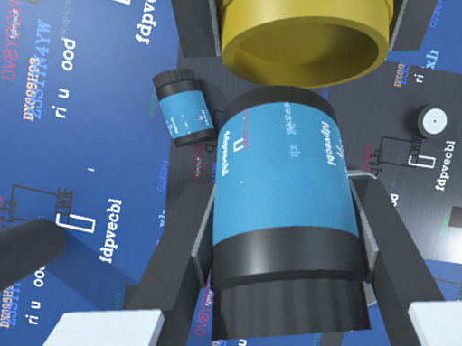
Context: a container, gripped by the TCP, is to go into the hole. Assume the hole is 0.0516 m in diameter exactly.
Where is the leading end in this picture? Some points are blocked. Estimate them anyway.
(278, 126)
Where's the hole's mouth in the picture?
(304, 62)
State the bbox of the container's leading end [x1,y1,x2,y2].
[224, 85, 331, 156]
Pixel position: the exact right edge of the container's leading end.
(331, 123)
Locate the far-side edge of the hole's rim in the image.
(301, 86)
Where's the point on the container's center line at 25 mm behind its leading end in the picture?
(281, 178)
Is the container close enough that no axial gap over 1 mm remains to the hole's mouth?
no
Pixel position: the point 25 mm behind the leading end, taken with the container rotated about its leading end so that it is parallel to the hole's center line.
(279, 185)
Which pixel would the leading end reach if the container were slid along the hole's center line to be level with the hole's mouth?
(277, 80)
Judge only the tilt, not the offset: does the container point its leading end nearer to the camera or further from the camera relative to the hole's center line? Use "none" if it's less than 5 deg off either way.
further
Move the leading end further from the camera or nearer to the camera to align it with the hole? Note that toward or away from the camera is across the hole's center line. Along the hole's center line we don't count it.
nearer
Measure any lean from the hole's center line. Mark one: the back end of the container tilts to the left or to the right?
right
